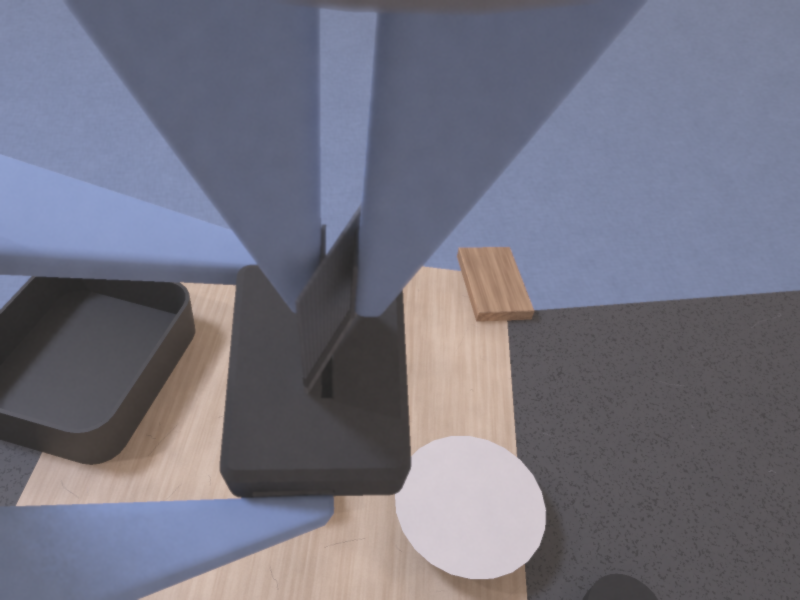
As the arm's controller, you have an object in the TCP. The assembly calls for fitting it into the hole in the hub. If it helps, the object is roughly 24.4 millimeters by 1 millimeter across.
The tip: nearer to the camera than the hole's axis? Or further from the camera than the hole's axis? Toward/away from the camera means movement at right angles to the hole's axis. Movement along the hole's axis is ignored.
nearer

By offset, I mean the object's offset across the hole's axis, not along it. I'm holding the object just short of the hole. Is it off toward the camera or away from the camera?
It's off toward the camera.

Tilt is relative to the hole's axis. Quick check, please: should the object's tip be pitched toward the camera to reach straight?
Yes

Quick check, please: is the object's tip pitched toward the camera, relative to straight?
No

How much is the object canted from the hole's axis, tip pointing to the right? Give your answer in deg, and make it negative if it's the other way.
0

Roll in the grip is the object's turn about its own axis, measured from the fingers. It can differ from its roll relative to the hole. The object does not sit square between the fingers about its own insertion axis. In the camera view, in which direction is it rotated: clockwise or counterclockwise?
Clockwise

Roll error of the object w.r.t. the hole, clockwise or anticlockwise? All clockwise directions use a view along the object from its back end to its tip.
clockwise

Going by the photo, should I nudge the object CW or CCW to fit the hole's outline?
Nudge it 30° CCW.

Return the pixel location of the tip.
(335, 346)

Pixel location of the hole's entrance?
(327, 342)

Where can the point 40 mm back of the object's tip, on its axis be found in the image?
(337, 257)

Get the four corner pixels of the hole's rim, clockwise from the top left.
(322, 291), (332, 291), (331, 397), (321, 397)

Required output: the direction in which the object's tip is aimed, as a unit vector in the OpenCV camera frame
[-0.09, 0.43, 0.90]

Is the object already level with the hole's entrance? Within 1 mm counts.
yes

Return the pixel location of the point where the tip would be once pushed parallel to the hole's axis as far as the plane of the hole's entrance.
(335, 347)

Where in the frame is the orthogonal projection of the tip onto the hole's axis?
(327, 340)

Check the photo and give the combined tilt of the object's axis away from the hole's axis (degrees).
3°
